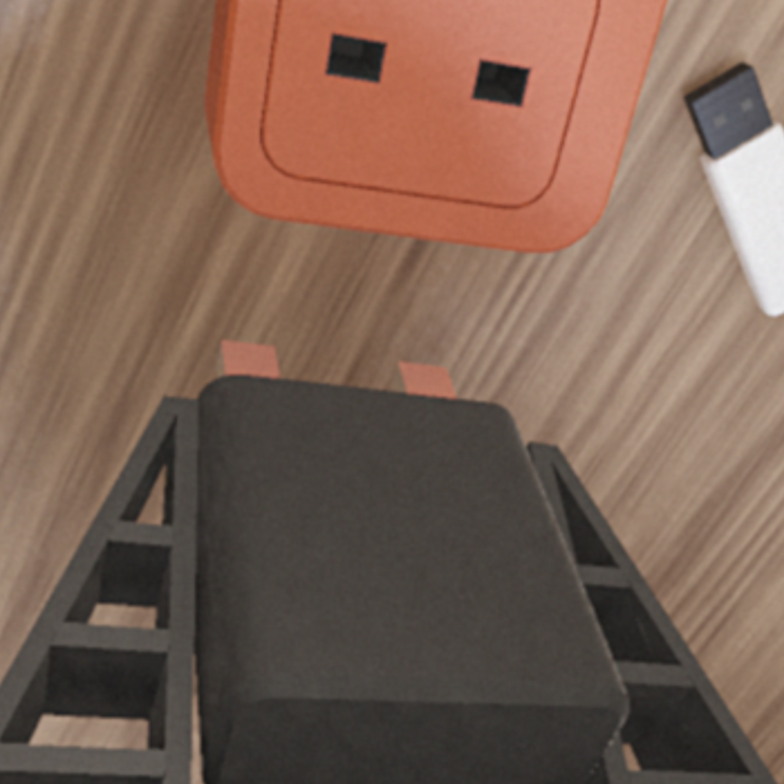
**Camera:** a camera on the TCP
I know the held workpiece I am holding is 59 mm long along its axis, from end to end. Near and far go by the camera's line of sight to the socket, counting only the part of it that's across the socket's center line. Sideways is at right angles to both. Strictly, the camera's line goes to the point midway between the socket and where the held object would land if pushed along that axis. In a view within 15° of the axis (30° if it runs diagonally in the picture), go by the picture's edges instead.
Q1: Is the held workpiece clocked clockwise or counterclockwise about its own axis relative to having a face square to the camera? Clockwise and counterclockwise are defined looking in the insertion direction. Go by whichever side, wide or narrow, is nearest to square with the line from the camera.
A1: clockwise
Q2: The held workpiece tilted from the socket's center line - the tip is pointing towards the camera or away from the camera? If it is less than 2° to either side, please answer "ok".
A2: towards
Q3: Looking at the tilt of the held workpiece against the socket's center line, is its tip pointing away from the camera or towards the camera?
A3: towards
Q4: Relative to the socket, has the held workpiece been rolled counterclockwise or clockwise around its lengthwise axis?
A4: clockwise
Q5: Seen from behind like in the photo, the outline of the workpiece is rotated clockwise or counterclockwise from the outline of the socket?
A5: clockwise
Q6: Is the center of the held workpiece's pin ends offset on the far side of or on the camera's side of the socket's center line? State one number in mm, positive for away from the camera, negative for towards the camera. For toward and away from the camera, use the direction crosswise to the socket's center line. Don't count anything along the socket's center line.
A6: 12.9
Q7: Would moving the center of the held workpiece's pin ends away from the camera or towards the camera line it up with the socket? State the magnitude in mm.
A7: 12.9 mm towards
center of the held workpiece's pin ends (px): (333, 365)
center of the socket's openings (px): (429, 71)
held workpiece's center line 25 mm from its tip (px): (363, 498)
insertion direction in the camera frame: [-0.19, -0.53, 0.83]
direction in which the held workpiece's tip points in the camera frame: [-0.18, -0.64, 0.74]
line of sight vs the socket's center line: 18°
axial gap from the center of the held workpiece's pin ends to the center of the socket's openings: 41.7 mm
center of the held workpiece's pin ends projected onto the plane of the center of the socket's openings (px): (295, 243)
